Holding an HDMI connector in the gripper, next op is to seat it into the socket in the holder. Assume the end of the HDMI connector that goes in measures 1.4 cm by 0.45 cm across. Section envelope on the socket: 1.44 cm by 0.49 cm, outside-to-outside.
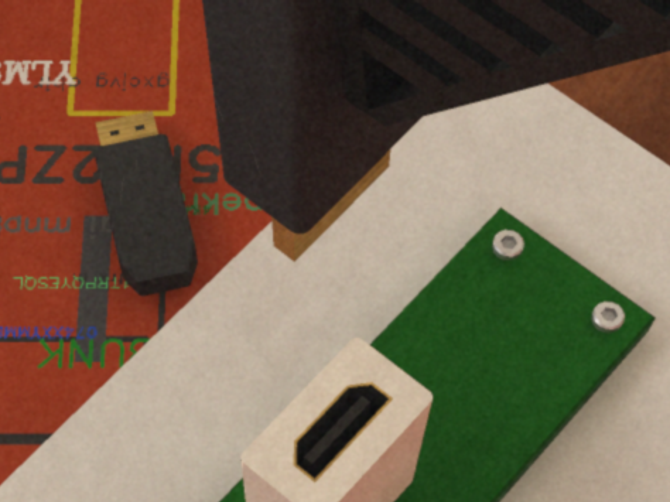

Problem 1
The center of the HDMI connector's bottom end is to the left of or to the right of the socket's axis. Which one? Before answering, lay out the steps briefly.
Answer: Leading end at [324, 202], socket at [337, 426]
Gap along the axis ≈ 38.8 mm
Pushed straight in, it lands at [318, 379]
Its miss has a component of 22.0 px to the left
Scale that way ≈ 7.95 px/mm
Offset = 22.0 / 7.95 = 2.8 mm
Answer: Left

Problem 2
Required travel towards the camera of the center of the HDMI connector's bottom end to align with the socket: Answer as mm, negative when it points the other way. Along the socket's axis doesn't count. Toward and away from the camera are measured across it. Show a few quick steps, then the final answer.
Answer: Leading end at [324, 202], socket at [337, 426]
Gap along the axis ≈ 38.8 mm
Pushed straight in, it lands at [318, 379]
Its miss has a component of 46.3 px further from the camera
Scale that way ≈ 7.24 px/mm
Offset = 46.3 / 7.24 = 6.4 mm
Answer: 6.4
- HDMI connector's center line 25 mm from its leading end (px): [327, 20]
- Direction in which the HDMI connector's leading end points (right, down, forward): [0.01, 0.33, 0.94]
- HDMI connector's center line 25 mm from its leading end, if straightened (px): [331, 16]
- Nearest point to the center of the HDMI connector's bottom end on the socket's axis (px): [350, 261]
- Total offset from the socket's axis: 7.0 mm
